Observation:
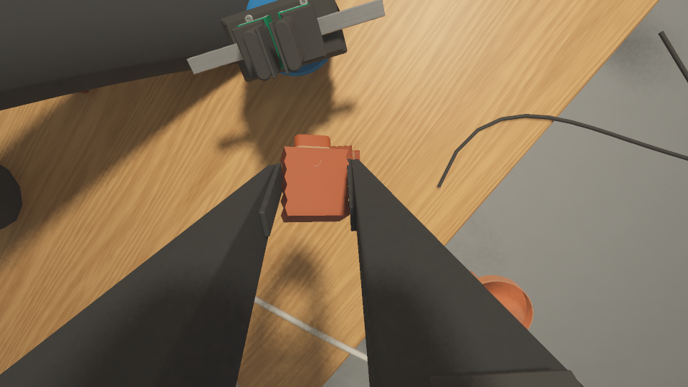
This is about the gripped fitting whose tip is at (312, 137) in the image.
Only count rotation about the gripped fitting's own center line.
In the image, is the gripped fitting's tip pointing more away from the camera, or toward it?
away
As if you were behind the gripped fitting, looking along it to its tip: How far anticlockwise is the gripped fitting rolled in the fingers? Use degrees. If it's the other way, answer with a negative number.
-17
